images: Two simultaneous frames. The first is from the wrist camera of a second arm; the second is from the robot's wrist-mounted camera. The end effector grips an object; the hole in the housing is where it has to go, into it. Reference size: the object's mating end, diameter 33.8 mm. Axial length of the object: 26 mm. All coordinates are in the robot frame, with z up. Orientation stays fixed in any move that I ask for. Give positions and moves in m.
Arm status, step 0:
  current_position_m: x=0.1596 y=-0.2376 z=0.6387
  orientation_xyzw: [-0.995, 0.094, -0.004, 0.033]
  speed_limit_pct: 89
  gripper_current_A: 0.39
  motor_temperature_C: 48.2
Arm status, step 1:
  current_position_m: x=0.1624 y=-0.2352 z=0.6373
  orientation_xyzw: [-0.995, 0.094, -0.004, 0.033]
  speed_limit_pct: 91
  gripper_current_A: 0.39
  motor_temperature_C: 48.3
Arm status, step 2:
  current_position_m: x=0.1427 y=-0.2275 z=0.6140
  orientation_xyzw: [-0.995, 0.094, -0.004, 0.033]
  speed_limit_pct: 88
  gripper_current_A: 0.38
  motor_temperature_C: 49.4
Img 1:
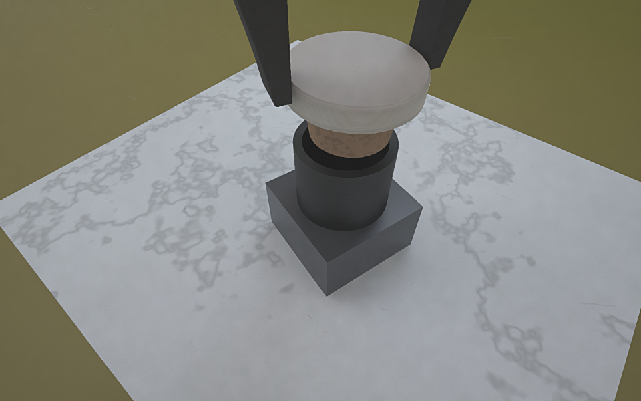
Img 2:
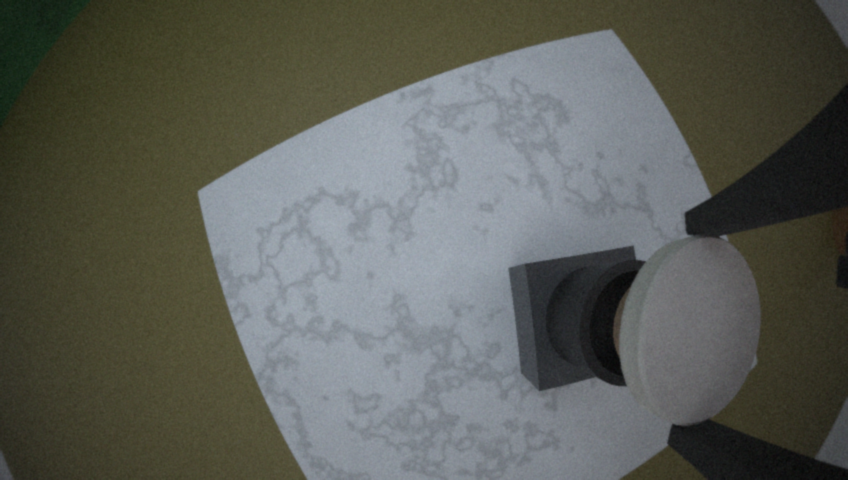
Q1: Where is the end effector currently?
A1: x=0.1427 y=-0.2275 z=0.6140
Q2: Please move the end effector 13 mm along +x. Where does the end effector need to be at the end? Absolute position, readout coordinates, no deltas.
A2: x=0.1557 y=-0.2275 z=0.6140
